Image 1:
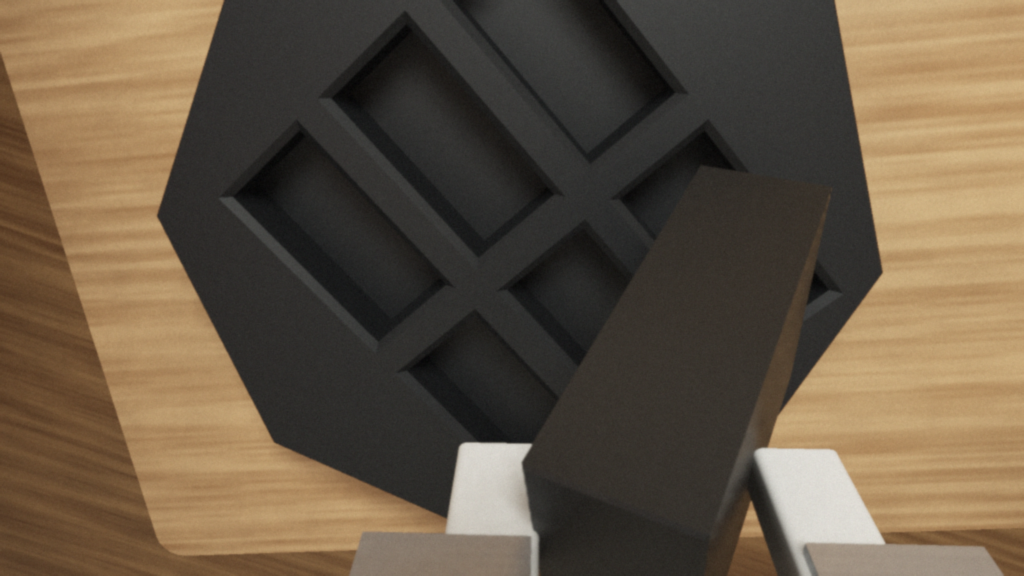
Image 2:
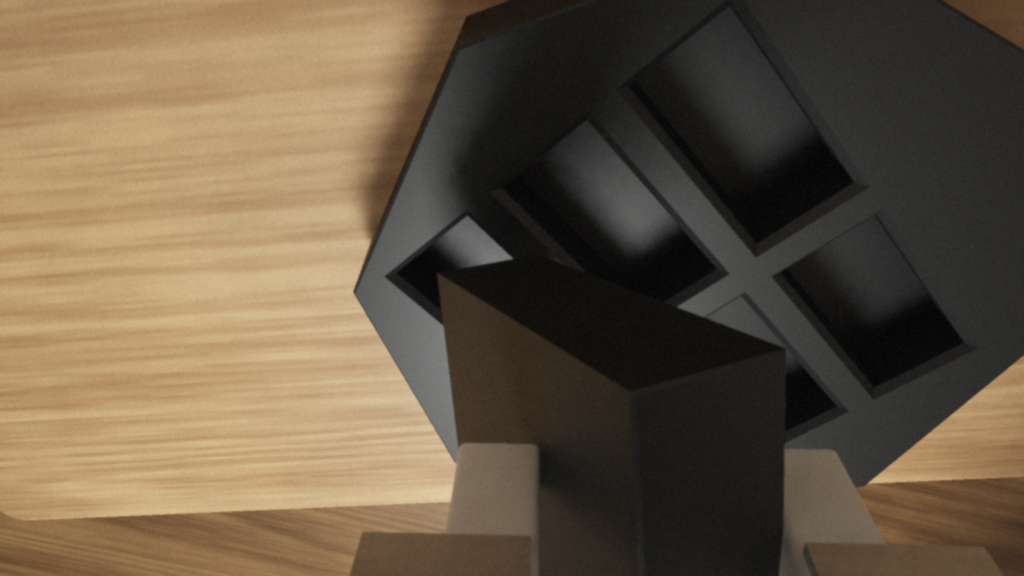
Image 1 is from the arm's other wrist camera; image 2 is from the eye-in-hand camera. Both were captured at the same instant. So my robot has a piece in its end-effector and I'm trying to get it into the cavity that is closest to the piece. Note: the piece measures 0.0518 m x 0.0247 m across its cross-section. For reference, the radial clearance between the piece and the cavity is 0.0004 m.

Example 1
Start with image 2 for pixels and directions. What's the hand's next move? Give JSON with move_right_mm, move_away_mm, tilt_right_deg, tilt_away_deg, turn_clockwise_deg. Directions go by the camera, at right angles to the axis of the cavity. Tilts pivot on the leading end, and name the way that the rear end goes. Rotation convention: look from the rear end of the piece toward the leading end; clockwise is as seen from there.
{"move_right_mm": -0.1, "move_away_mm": 0.1, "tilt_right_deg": -23, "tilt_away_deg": 24, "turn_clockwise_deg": -41}
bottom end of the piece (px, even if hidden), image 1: (749, 276)
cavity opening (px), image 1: (727, 247)
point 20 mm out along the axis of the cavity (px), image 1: (748, 274)
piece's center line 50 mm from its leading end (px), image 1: (675, 450)
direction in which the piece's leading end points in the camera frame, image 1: [0.47, -0.61, 0.64]
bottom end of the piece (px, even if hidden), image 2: (498, 368)
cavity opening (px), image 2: (501, 313)
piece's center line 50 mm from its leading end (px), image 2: (607, 456)
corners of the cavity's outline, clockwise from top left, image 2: (395, 277), (466, 219), (601, 346), (530, 391)
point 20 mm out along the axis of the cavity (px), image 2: (498, 364)
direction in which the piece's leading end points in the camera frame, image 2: [-0.40, -0.21, 0.89]
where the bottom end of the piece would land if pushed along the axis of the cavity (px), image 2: (501, 312)
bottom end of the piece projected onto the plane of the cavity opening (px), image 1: (727, 247)
